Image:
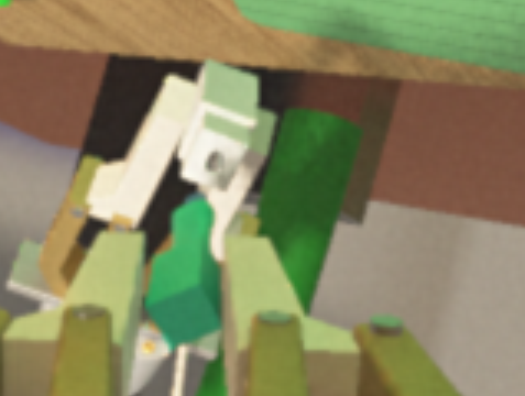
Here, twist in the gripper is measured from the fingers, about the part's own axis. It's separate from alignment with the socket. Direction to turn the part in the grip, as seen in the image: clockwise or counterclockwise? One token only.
clockwise
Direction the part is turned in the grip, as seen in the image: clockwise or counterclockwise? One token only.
counterclockwise
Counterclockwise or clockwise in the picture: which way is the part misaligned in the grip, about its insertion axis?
counterclockwise
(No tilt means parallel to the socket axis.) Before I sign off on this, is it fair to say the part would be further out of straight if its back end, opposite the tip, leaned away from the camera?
No
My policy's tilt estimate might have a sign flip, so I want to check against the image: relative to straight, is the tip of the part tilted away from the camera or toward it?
The tip is tilted away from the camera.
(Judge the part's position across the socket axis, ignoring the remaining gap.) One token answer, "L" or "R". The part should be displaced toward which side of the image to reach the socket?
R
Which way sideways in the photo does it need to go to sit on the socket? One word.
right
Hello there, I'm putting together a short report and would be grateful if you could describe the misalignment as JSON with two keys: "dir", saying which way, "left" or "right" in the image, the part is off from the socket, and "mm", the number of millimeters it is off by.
{"dir": "left", "mm": 3}
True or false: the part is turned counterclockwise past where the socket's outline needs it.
False
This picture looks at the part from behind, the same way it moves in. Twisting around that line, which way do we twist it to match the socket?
Counterclockwise.
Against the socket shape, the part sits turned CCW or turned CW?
CW
